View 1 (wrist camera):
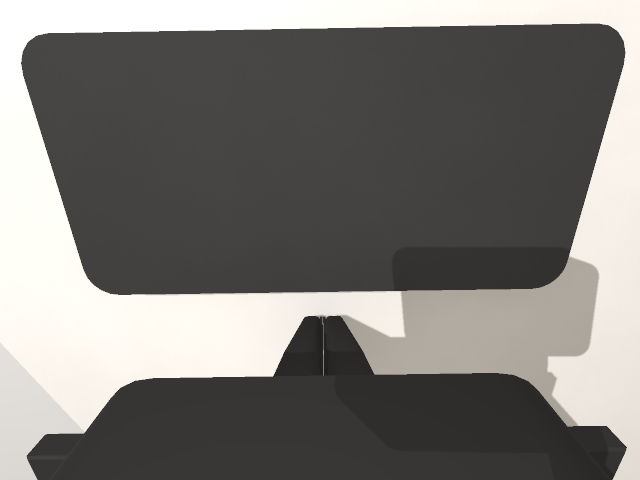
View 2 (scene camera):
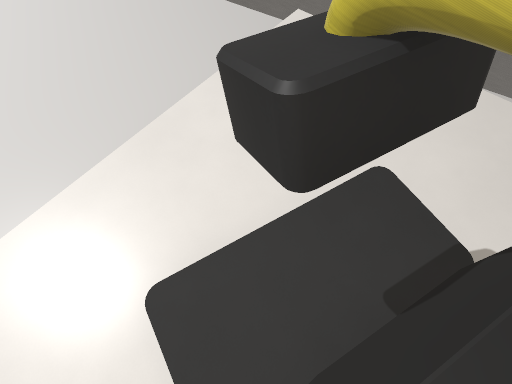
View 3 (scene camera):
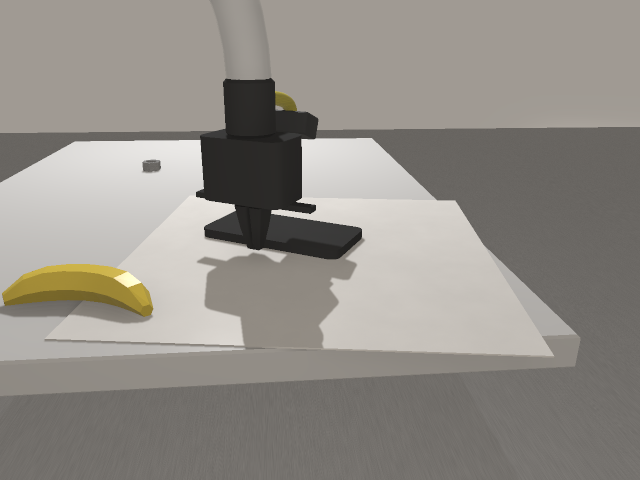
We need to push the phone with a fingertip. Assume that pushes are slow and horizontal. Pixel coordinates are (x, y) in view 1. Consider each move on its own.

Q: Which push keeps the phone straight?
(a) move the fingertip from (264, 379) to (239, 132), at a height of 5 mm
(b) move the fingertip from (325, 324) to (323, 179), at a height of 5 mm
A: (b)
